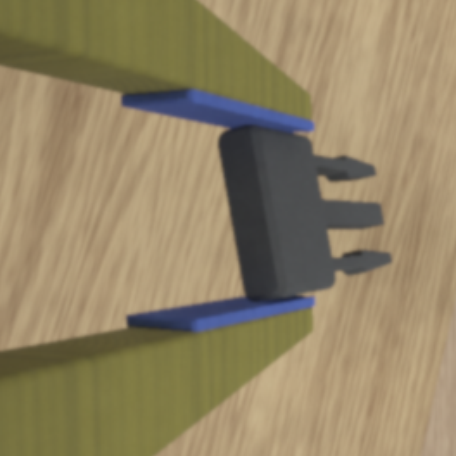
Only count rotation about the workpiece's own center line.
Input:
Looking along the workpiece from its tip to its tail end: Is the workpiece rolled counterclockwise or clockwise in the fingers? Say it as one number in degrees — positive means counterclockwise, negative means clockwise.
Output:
-11.3
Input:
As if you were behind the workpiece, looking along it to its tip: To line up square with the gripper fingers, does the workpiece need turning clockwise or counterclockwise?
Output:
Clockwise
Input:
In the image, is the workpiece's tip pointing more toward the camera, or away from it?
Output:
Away
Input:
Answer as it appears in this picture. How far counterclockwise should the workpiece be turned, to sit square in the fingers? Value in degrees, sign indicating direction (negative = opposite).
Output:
-11.3
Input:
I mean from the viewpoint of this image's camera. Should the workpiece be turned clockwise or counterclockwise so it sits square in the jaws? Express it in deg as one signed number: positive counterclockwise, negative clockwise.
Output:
-11.3
